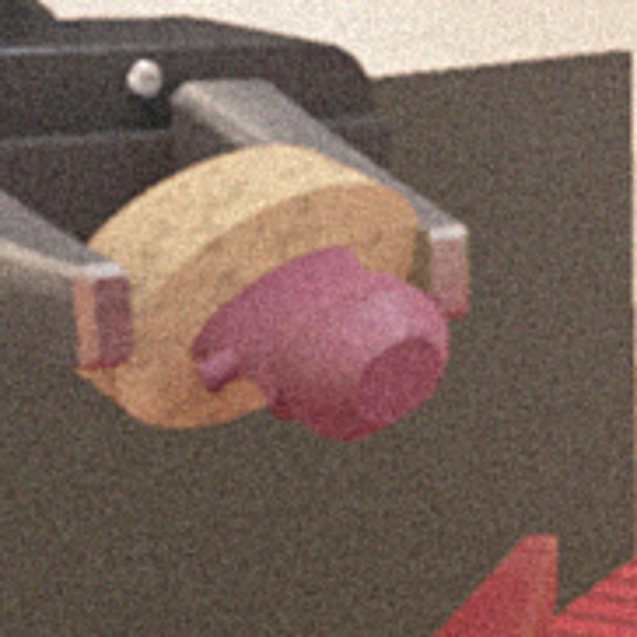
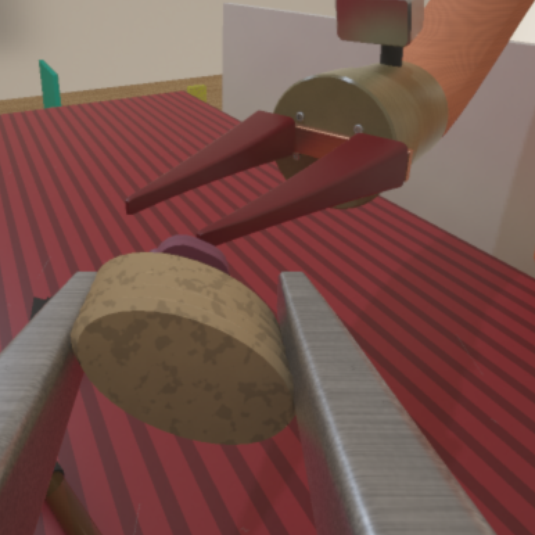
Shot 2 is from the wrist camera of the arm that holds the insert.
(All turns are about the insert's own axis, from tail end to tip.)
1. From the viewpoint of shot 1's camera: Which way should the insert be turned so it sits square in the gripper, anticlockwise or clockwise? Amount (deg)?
25.6° clockwise
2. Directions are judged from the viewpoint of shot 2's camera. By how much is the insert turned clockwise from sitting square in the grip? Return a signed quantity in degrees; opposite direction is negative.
25.6
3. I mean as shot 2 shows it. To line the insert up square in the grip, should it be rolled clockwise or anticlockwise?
anticlockwise
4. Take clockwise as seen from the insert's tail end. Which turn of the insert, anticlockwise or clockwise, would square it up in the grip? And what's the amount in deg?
25.6° anticlockwise
